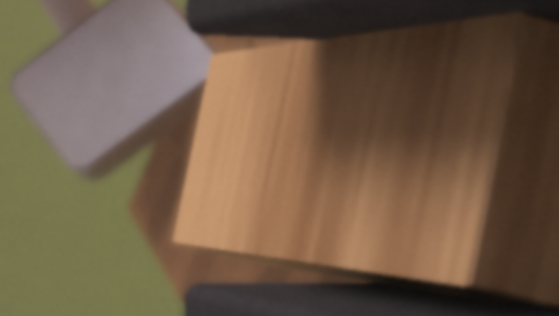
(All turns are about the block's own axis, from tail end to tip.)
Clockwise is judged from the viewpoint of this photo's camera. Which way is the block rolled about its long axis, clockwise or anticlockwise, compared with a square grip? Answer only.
Clockwise
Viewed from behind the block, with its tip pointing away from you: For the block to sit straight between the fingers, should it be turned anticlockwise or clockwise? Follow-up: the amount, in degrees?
12 degrees anticlockwise
